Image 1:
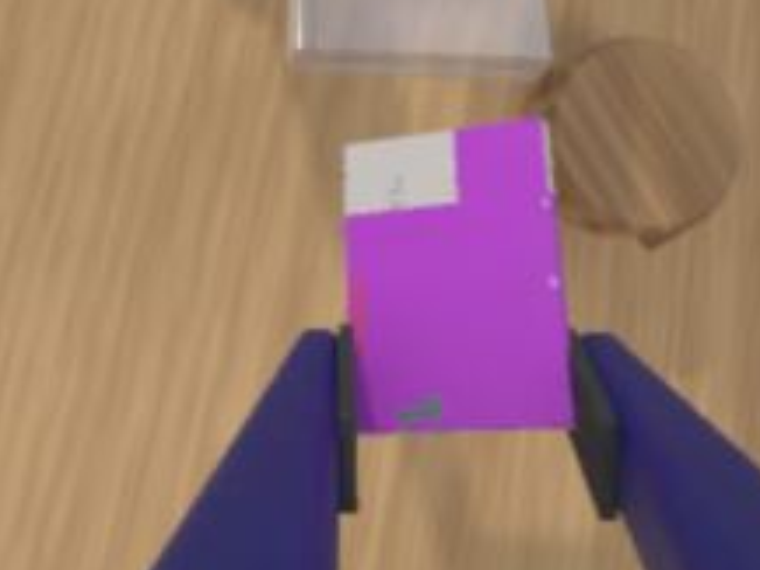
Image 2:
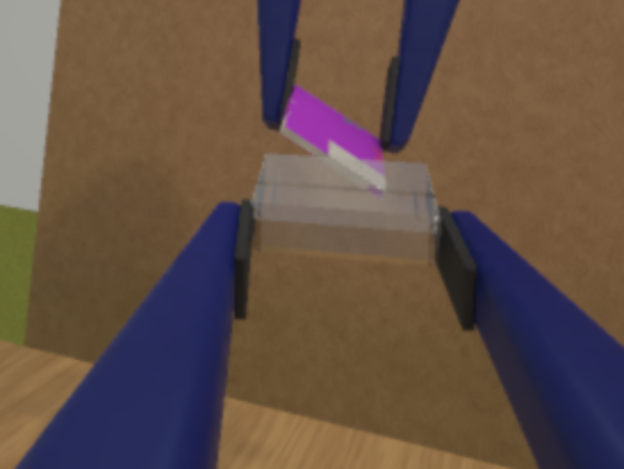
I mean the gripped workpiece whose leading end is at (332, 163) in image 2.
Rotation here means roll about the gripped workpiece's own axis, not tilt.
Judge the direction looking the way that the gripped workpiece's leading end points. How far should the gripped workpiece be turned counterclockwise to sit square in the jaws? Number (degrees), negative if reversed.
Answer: -24

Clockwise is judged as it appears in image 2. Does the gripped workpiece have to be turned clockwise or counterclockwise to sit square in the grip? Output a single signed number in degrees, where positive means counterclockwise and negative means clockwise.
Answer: 24
